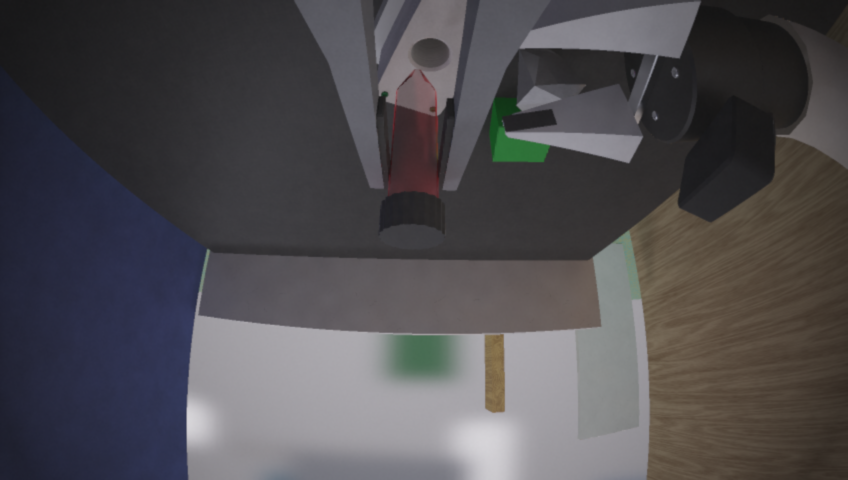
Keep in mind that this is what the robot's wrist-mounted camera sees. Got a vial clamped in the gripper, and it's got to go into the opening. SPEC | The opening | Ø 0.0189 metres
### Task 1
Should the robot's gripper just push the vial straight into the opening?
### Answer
No. Shift the vial 6.0 mm right and 1.9 mm away from the camera. Then slide it straight in.
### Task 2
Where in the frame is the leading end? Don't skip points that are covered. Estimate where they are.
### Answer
(417, 72)
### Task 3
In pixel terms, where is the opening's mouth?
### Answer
(430, 55)
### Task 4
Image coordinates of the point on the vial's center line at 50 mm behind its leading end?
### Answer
(414, 160)
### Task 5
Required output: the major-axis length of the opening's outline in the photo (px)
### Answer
39 px
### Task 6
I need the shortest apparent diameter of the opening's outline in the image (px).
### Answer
30 px
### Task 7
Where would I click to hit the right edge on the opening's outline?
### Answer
(449, 55)
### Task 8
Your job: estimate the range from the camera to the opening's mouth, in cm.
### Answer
16.9 cm
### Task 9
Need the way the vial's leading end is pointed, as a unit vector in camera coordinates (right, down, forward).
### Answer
[0.02, -0.92, 0.39]
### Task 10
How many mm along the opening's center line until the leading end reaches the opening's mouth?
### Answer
16.2 mm
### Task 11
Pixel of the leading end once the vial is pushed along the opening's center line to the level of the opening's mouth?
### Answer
(417, 51)
